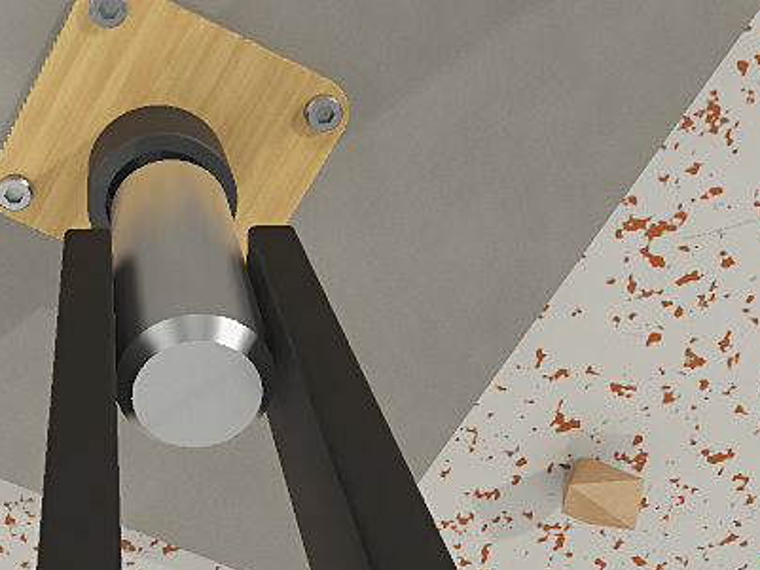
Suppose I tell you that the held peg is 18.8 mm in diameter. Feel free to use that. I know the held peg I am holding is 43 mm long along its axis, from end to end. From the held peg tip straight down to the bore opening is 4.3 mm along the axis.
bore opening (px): [162, 203]
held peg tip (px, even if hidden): [168, 206]
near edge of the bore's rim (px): [153, 151]
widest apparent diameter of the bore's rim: 114 px
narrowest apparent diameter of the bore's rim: 103 px
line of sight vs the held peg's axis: 29°
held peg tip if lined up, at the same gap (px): [164, 215]
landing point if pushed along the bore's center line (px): [166, 195]
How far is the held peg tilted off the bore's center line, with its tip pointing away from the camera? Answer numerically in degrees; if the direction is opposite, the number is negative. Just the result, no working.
-3
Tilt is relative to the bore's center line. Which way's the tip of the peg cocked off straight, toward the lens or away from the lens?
Toward
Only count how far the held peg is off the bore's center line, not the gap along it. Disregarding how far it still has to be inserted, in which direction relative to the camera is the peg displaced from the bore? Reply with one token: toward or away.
toward
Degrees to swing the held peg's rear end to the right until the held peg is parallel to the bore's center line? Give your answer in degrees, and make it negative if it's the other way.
1
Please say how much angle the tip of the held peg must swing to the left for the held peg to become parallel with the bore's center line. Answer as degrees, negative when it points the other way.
1
